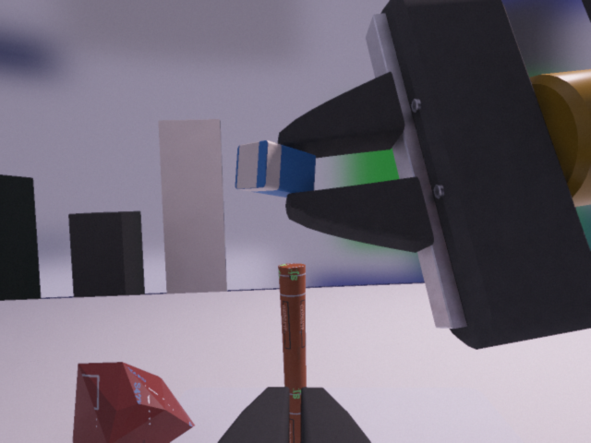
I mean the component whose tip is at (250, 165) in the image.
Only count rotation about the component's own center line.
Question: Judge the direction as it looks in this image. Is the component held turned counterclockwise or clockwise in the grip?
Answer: Clockwise
